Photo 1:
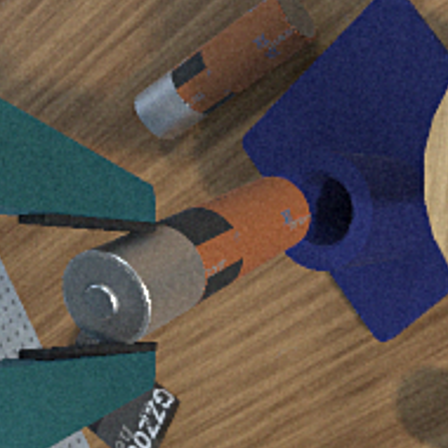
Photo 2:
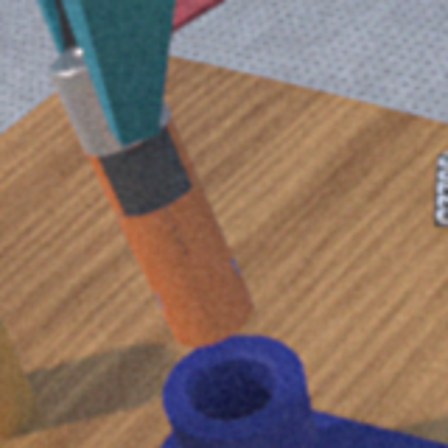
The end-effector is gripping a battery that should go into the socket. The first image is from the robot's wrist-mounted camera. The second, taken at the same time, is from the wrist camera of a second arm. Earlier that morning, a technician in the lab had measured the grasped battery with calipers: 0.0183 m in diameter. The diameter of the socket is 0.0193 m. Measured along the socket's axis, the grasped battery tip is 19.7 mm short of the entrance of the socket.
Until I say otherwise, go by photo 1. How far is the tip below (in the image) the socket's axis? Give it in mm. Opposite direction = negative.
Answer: 0.0

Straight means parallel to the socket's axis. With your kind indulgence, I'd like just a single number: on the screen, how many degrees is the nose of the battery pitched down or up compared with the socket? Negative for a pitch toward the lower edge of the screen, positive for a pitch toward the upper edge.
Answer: +13°

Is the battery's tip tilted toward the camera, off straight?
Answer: No.

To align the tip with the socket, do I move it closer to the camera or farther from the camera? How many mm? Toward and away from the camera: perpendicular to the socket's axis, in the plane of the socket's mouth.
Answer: Farther, 0.1 mm
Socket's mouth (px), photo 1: (319,210)
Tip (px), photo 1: (276,212)
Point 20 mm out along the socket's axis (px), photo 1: (275,212)
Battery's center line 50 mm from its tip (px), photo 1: (155,274)
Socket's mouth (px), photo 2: (232,384)
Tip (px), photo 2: (214,320)
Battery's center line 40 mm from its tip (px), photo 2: (140,160)
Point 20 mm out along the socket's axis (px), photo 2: (214,319)
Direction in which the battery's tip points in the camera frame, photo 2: [0.28, 0.74, 0.61]
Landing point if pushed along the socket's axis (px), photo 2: (232,385)
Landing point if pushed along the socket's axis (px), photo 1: (319,210)
